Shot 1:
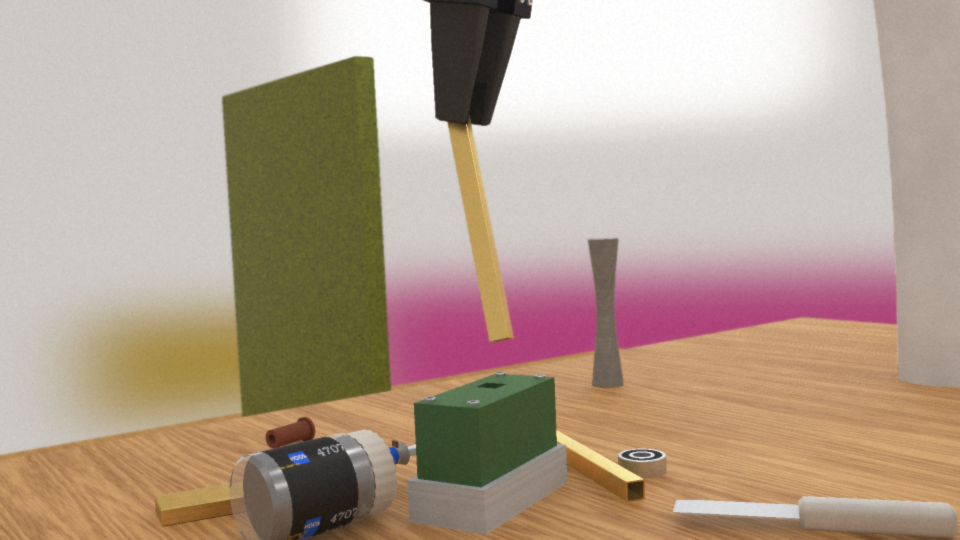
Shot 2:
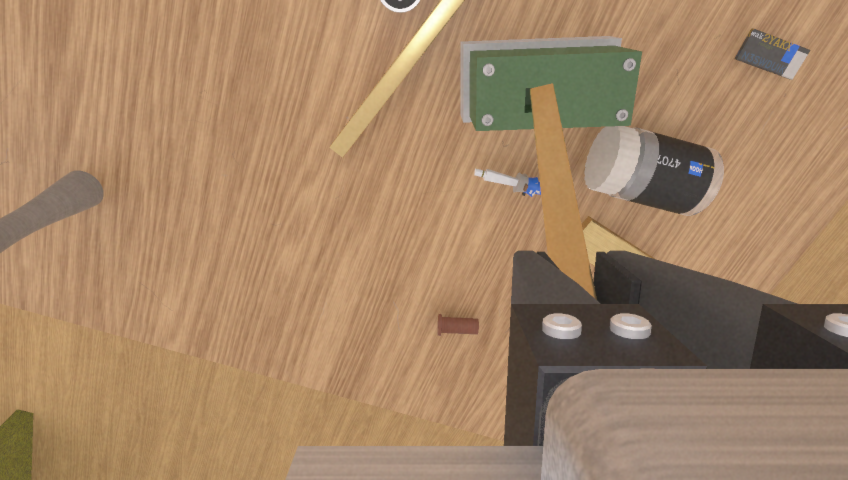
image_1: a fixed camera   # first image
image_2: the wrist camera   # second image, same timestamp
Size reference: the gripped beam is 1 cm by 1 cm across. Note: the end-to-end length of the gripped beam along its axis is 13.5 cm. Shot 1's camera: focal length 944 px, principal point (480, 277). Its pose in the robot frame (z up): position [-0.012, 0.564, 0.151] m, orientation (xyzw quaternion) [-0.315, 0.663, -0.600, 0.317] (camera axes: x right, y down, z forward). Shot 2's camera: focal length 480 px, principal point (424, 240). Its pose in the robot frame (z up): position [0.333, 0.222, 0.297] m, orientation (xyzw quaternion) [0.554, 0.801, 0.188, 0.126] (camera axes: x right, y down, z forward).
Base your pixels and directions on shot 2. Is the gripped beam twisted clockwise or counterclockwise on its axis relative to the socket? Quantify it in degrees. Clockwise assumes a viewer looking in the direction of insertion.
15 degrees counterclockwise

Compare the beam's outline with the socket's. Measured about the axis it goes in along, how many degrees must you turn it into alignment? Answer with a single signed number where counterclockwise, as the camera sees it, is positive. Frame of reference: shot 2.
-15 degrees

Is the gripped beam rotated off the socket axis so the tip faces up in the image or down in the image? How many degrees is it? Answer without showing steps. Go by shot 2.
15 degrees up

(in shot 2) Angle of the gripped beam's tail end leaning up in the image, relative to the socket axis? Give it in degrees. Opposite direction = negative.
-15

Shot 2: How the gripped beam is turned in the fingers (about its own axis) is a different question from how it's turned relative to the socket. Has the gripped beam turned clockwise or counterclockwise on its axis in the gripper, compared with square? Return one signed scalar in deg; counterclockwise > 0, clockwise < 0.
17

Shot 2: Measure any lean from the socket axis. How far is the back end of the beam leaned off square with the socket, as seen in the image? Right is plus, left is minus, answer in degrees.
-7°

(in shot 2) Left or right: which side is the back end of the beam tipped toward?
Left

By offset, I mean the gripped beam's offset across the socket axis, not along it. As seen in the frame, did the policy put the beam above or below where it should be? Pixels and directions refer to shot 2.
Above

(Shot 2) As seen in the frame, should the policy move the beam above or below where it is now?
Below

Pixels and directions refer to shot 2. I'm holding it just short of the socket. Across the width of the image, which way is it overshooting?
To the left.

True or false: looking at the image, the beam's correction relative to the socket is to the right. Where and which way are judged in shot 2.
True
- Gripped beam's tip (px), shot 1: (501, 339)
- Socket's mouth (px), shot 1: (491, 385)
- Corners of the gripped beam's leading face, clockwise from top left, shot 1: (489, 341), (508, 337), (514, 338), (495, 342)
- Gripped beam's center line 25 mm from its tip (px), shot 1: (492, 290)
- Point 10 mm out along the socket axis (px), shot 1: (490, 365)
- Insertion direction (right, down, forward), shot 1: [0.04, 1.00, 0.08]
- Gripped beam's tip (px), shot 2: (543, 96)
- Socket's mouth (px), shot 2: (537, 100)
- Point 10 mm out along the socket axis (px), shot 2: (541, 104)
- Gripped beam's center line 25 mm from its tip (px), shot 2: (547, 124)
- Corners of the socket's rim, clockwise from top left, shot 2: (525, 88), (550, 87), (548, 112), (524, 112)
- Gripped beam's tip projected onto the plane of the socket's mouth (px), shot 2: (532, 88)
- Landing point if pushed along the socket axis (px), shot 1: (503, 385)

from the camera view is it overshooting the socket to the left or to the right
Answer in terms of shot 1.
to the right

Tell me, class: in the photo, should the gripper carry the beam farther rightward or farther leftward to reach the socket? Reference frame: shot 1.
It should carry it farther leftward.
